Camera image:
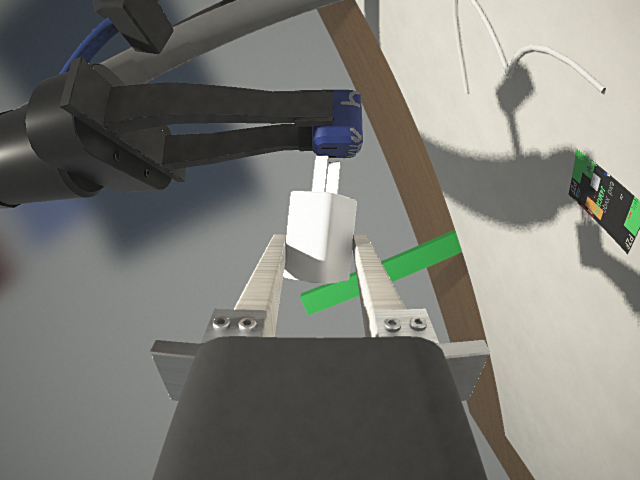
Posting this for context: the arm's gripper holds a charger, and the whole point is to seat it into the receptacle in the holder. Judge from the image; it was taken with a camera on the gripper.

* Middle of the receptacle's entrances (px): (328, 152)
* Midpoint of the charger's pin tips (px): (329, 159)
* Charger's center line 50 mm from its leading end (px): (318, 260)
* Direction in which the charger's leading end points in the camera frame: [0.10, -0.99, -0.03]
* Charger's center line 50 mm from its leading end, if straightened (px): (329, 261)
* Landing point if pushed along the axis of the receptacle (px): (329, 152)
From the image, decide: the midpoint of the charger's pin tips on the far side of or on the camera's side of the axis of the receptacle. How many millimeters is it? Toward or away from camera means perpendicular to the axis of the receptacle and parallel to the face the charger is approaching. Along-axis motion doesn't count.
Far side, 0.2 mm
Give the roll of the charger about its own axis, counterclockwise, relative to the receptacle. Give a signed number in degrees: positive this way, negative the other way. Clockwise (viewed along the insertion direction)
30
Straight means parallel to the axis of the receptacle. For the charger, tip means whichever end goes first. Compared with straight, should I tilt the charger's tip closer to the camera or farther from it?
Farther from the camera.
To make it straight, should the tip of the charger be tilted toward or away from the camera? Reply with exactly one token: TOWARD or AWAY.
AWAY
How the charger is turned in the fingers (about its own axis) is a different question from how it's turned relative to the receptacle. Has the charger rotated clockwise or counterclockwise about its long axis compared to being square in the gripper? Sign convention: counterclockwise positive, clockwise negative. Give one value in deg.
31
